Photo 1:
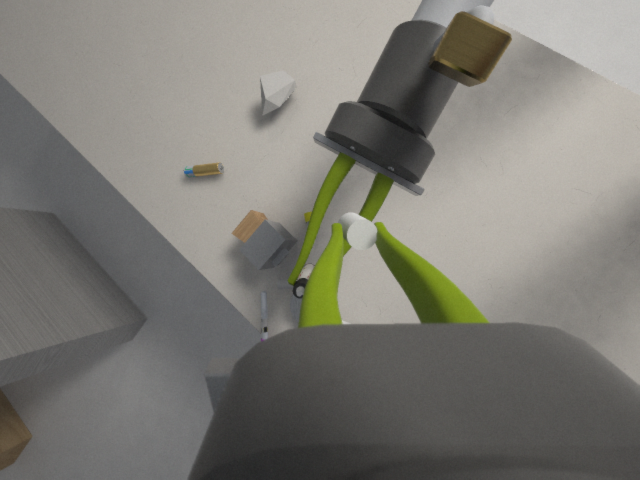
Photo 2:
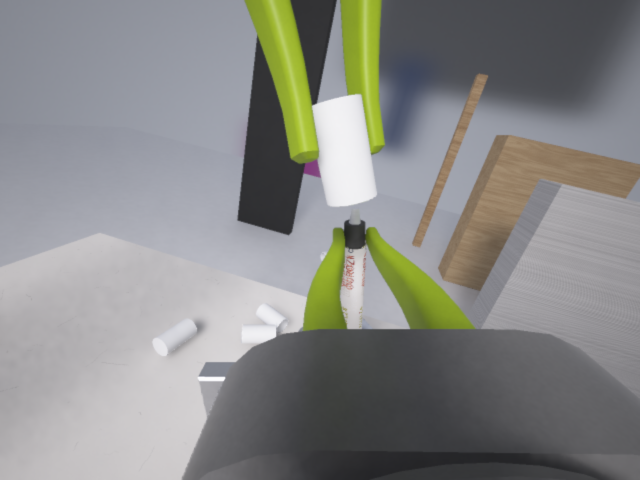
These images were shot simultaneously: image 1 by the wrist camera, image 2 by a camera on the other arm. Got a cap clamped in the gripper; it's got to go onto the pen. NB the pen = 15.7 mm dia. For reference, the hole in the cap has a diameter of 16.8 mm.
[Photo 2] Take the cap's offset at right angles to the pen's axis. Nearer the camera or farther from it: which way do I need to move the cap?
Farther from it.
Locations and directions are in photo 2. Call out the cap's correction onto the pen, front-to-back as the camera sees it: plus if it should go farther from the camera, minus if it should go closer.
+70.2 mm
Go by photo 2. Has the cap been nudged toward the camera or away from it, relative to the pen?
Toward it
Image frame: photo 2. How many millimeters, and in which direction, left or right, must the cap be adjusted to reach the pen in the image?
1.9 mm, right
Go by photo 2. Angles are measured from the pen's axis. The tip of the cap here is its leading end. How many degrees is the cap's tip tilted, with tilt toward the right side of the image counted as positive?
12°
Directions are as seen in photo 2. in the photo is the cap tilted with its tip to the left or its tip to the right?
right
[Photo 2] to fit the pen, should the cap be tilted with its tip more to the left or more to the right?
left
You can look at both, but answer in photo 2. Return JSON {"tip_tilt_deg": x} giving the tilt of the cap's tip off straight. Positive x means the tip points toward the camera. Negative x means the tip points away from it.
{"tip_tilt_deg": 3}
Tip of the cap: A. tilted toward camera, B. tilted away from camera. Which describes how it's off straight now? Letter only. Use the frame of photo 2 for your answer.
A
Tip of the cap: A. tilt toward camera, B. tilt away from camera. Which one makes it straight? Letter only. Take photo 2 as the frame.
B
